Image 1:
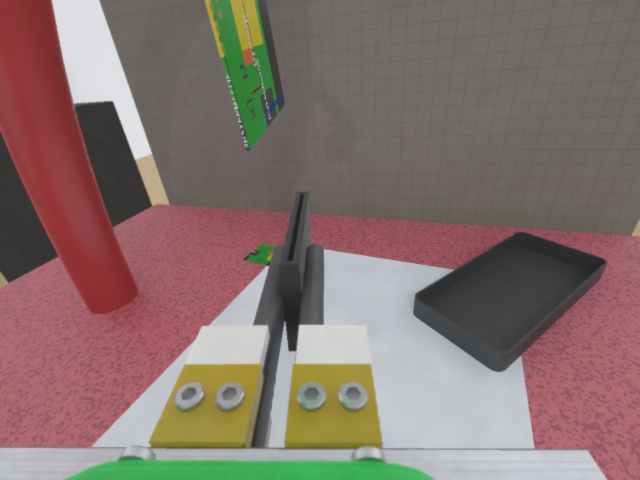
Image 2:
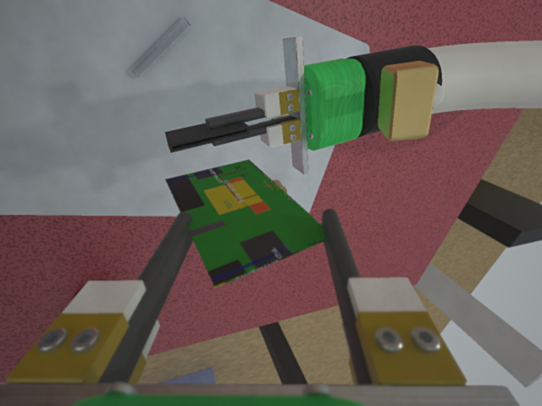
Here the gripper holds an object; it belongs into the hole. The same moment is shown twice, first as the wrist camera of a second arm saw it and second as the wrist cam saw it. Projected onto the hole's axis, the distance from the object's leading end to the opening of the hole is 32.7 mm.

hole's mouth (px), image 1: (297, 219)
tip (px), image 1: (269, 123)
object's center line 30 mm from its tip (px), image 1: (246, 19)
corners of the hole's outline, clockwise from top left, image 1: (300, 193), (303, 193), (292, 258), (287, 258)
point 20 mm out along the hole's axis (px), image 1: (293, 167)
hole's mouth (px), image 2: (211, 139)
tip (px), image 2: (209, 169)
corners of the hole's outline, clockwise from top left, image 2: (173, 146), (246, 129), (246, 131), (173, 149)
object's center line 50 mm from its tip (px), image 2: (242, 211)
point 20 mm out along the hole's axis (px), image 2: (217, 147)
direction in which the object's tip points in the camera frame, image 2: [-0.49, -0.51, 0.71]
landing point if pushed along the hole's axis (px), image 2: (200, 153)
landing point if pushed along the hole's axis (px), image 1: (278, 209)
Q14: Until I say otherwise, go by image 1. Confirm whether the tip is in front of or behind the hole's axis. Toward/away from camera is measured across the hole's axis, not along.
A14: behind
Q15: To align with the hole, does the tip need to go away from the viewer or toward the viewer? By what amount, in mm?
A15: toward, 10.7 mm
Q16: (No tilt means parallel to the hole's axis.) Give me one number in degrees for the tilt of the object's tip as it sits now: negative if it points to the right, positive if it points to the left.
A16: -7°
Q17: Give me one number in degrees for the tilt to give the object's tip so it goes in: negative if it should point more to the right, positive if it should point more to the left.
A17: +7°
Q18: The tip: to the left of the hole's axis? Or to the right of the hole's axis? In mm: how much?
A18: left, 6.8 mm
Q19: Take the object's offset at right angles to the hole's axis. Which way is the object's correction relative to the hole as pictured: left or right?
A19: Right
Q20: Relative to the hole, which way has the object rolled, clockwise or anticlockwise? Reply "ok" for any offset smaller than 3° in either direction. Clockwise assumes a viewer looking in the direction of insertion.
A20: clockwise
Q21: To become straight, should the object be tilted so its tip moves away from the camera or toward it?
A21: It should be tilted so its tip moves toward the camera.
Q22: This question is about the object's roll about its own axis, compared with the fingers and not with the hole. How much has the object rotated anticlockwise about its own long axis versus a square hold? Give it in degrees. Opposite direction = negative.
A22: -3
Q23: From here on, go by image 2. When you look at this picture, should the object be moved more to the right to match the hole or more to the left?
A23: right
